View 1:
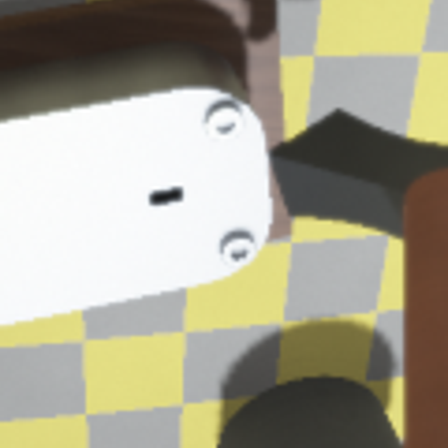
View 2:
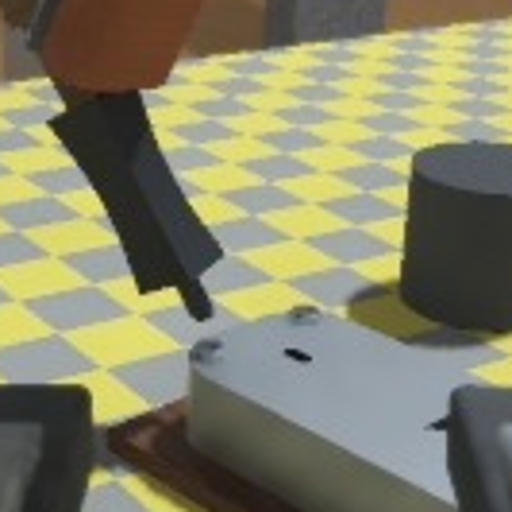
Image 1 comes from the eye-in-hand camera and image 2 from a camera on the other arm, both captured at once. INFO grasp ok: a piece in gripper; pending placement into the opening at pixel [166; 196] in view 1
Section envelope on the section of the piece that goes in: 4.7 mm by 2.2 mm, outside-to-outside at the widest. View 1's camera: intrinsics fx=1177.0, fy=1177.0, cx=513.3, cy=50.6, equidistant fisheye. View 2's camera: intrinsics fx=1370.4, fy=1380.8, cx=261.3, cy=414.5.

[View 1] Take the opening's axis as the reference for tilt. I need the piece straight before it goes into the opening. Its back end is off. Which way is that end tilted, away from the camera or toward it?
Toward the camera.

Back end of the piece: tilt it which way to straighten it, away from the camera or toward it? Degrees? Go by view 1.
Away from the camera, 11°

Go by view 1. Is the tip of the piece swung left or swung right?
It's swung left.

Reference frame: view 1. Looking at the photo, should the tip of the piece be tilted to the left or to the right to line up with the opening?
To the right.
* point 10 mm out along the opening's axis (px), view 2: [301, 296]
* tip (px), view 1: [276, 151]

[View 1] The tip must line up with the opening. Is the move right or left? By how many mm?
left, 16.2 mm

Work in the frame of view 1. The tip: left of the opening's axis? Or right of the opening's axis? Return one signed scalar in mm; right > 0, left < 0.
+16.2
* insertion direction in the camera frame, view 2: [-0.04, 0.88, 0.47]
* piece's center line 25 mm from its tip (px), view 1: [403, 186]
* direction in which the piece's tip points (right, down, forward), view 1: [-0.75, -0.11, 0.65]
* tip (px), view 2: [205, 318]
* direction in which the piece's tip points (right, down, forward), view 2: [0.44, 0.84, 0.32]
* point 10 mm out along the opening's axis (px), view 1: [180, 240]
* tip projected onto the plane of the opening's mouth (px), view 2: [205, 333]

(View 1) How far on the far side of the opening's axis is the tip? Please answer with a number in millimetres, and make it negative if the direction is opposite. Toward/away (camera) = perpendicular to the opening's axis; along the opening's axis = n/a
-2.4
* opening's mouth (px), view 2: [297, 355]

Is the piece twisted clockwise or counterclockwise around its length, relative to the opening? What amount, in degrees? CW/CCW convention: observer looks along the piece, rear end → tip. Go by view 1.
Can't tell exactly from this view: somewhere between 18° clockwise and 14° counterclockwise. A closer look or another angle would help.
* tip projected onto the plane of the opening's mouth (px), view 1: [271, 141]
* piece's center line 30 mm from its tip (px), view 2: [117, 150]

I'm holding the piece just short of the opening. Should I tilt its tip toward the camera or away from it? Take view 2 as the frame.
Away from the camera.

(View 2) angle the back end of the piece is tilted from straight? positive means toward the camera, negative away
-7°
